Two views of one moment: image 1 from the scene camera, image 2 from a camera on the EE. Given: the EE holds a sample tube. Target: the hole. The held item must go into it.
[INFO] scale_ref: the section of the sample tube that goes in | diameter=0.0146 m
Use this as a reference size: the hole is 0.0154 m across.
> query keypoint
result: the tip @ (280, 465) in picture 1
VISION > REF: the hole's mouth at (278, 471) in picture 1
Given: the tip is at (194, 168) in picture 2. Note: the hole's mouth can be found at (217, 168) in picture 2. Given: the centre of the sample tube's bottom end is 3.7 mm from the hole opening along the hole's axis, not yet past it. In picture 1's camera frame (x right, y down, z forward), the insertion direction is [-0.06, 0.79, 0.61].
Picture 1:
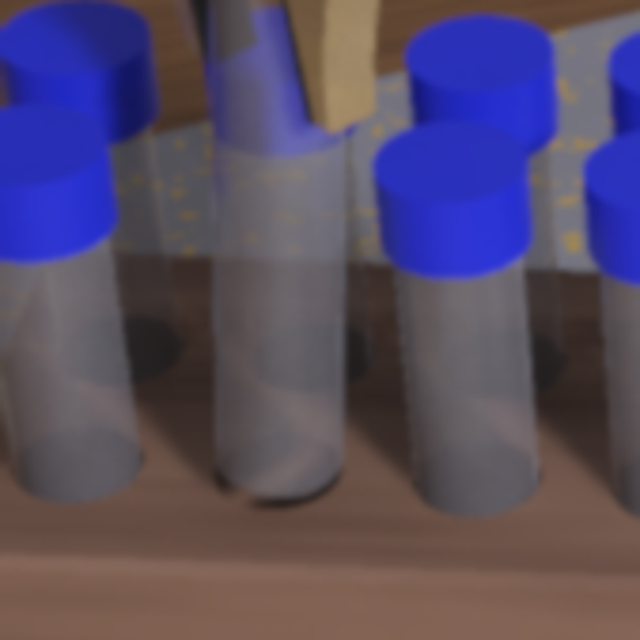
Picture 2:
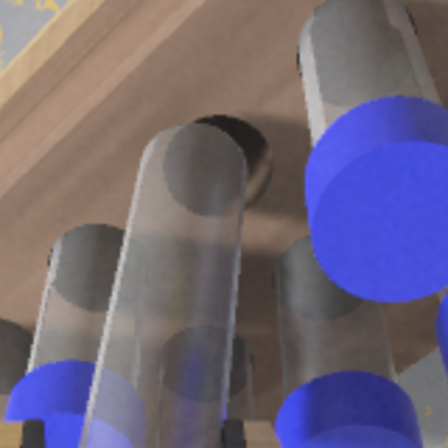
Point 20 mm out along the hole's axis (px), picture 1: (261, 337)
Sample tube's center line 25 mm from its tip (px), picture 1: (279, 295)
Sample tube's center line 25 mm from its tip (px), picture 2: (177, 275)
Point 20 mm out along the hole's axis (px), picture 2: (218, 240)
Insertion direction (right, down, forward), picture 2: [0.05, -0.67, 0.74]
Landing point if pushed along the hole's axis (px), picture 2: (194, 156)
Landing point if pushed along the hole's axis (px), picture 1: (283, 489)
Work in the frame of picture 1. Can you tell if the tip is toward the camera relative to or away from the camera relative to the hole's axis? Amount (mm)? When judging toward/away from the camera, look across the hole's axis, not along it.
3.7 mm toward
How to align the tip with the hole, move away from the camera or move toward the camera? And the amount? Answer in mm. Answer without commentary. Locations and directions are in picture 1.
3.7 mm away
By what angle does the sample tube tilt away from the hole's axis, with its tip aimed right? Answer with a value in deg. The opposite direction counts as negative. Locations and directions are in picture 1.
-5
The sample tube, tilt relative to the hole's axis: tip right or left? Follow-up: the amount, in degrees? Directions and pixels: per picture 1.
5° left
